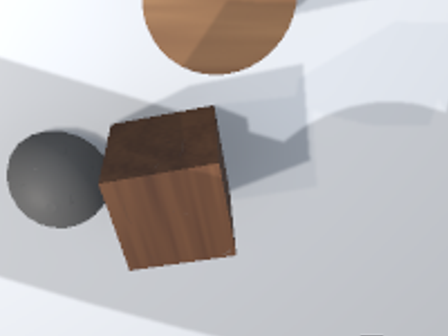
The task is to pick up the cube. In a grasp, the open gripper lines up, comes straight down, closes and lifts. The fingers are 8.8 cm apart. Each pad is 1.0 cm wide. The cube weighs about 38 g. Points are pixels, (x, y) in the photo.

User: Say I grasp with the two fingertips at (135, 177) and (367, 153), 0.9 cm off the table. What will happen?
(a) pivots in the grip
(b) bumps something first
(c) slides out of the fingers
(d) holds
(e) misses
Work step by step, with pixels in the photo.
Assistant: Way in: a finger hits the cube at (130, 236).
Answer: b
